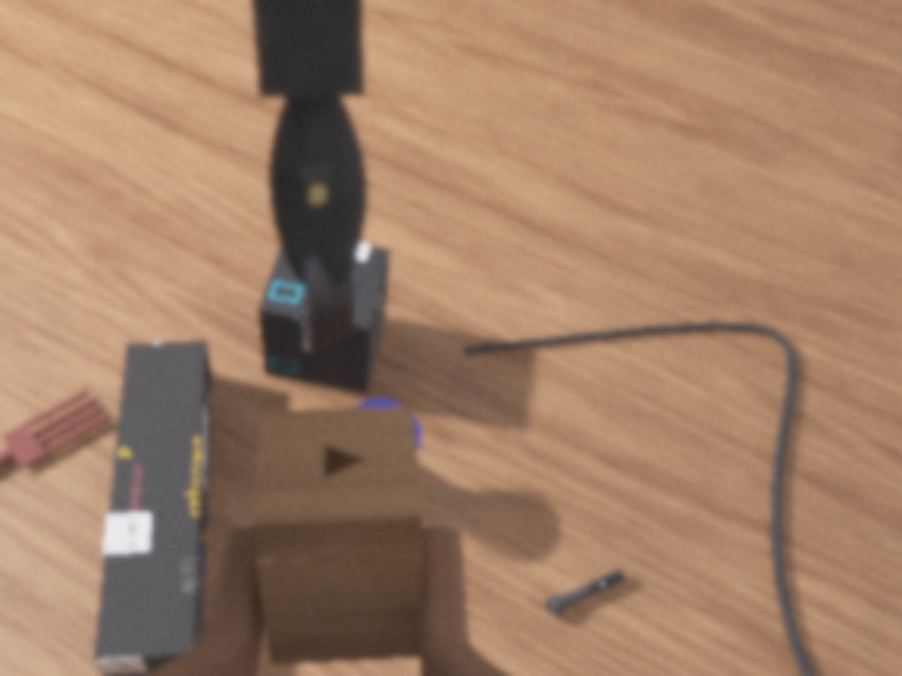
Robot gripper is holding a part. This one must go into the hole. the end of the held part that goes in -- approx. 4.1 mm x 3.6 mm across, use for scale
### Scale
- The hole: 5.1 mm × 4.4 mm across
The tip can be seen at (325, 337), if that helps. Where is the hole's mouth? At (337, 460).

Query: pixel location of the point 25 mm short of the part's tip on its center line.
(309, 20)

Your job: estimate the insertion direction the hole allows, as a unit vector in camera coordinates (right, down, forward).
[-0.01, 0.80, 0.60]

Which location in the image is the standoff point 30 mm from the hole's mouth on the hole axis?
(325, 212)

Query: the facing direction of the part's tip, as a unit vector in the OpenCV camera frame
[0.01, 0.90, 0.43]

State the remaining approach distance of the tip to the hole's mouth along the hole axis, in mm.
23.6 mm

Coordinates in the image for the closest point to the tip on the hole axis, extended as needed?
(328, 273)

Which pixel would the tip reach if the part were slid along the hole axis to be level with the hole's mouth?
(336, 529)

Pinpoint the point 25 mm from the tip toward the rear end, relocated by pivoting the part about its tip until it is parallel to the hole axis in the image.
(309, 39)

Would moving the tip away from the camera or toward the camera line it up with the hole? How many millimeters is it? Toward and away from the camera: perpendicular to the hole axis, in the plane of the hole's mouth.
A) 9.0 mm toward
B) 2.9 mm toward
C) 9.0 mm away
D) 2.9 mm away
C

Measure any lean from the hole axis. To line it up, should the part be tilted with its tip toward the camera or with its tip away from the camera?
Tilt it 11.1° with its tip away from the camera.

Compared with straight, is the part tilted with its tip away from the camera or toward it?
It's tilted with its tip toward the camera.

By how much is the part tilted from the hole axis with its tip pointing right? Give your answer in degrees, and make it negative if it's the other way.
-0.1
